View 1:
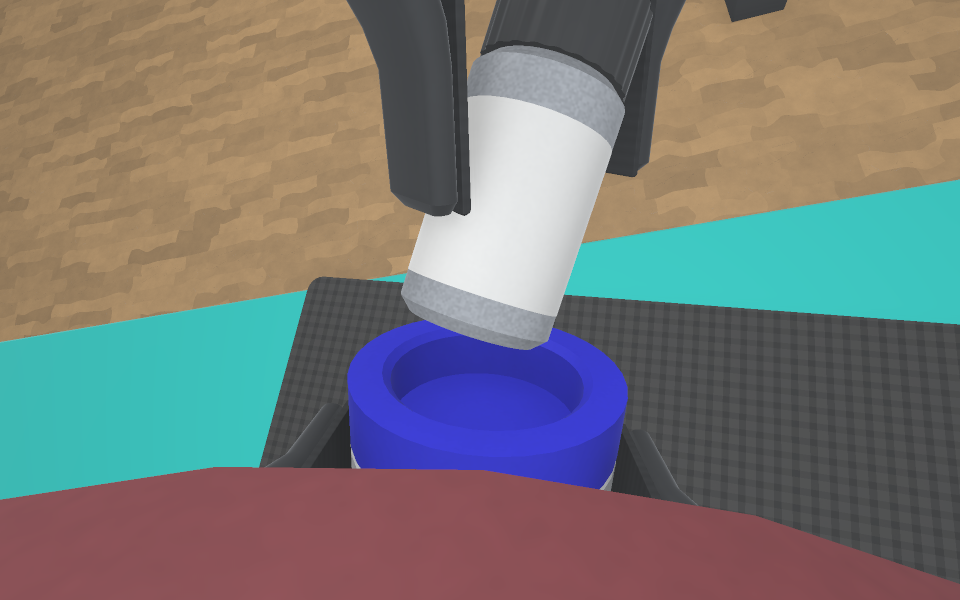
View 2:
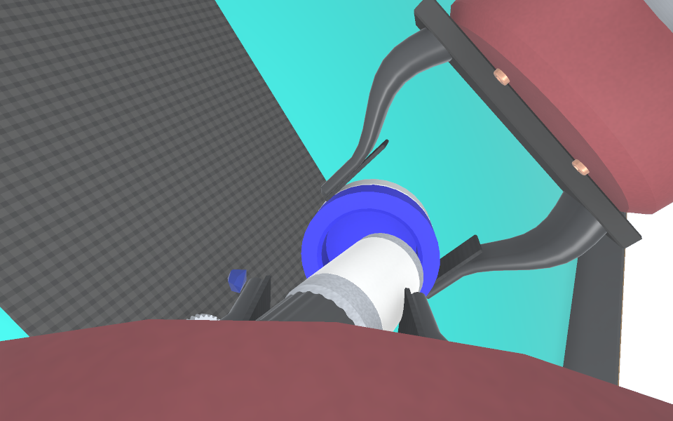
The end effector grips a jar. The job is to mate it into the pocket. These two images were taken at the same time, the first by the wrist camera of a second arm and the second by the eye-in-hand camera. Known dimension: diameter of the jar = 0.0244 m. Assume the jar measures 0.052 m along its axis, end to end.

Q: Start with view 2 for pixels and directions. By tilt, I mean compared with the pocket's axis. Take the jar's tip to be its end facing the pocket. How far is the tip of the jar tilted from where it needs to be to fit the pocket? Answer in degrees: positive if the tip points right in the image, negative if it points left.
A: +21.9°

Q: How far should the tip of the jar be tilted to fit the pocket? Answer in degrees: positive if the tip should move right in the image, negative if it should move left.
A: -21.9°

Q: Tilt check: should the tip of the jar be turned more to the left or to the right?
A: left

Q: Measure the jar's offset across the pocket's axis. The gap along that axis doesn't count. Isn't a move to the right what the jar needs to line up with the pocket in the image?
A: No

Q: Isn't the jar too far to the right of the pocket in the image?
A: Yes

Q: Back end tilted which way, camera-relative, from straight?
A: Away from the camera.

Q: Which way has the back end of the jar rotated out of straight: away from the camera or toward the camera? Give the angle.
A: Away from the camera, 2.7°

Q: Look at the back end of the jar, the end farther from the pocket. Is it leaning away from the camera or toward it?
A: Away

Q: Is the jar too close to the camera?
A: Yes.

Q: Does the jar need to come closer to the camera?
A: No.
